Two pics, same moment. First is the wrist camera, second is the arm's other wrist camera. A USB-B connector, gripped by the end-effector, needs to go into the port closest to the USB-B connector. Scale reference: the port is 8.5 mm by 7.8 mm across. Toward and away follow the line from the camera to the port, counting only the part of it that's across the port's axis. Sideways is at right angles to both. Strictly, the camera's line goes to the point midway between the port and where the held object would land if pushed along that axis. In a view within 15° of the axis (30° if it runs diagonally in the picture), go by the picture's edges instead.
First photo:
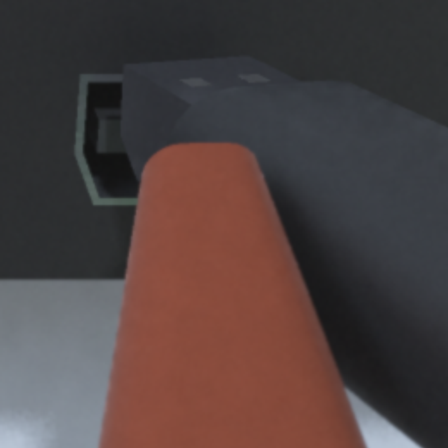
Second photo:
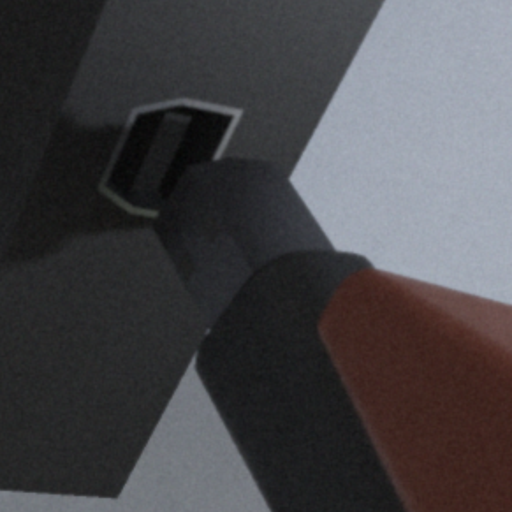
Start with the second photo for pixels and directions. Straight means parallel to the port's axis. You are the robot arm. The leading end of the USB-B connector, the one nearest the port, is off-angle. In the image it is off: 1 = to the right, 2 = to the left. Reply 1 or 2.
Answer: 1
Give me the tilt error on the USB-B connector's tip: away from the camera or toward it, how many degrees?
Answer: Toward the camera, 10°
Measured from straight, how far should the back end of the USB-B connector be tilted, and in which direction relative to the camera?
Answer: 10°, toward the camera
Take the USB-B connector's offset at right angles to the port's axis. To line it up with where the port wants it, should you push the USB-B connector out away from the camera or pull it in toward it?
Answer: Pull in
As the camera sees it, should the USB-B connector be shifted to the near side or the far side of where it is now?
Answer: the near side
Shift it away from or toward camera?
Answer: Toward
